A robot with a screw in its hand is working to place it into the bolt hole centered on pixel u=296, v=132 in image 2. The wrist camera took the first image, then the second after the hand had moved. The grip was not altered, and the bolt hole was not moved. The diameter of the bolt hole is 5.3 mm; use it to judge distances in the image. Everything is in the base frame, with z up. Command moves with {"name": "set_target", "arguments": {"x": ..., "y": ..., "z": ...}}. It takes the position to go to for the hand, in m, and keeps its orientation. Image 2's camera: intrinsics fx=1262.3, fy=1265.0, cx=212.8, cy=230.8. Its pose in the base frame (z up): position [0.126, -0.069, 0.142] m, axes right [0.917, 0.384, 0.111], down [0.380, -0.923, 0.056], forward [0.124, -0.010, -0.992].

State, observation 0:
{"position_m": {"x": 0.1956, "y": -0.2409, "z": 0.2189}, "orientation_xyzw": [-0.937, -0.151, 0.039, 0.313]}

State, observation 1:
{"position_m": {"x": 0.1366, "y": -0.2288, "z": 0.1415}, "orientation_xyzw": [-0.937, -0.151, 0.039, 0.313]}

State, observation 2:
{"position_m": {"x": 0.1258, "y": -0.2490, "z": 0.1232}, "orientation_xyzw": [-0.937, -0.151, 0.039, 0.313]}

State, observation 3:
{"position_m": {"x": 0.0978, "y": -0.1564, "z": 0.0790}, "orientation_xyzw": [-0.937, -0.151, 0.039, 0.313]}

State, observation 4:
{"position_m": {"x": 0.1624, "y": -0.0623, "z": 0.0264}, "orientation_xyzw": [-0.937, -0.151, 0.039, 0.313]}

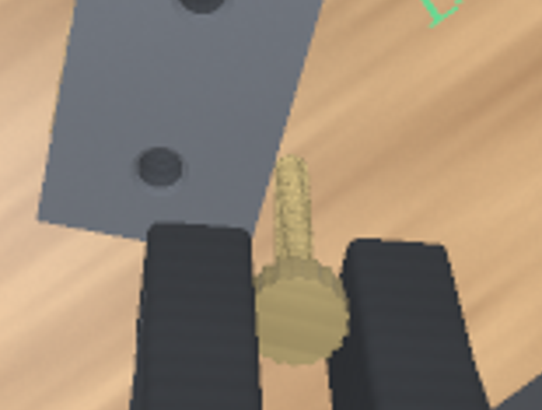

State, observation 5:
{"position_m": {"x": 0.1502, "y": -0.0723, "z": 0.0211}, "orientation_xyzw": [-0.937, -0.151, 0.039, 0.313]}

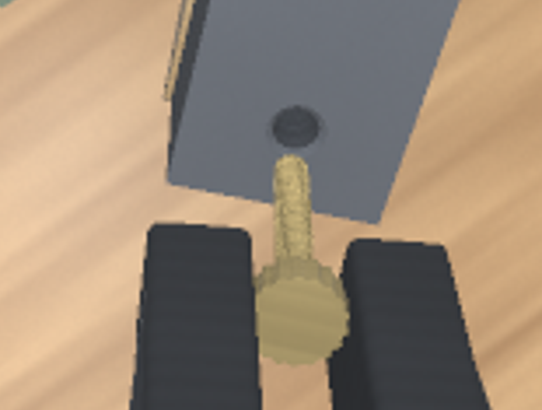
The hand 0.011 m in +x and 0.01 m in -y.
{"name": "set_target", "arguments": {"x": 0.1612, "y": -0.0823, "z": 0.0211}}
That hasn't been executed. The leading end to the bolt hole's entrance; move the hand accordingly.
{"name": "set_target", "arguments": {"x": 0.1489, "y": -0.0683, "z": 0.0229}}
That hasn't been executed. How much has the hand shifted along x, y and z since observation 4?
{"x": -0.0122, "y": -0.0100, "z": -0.0053}
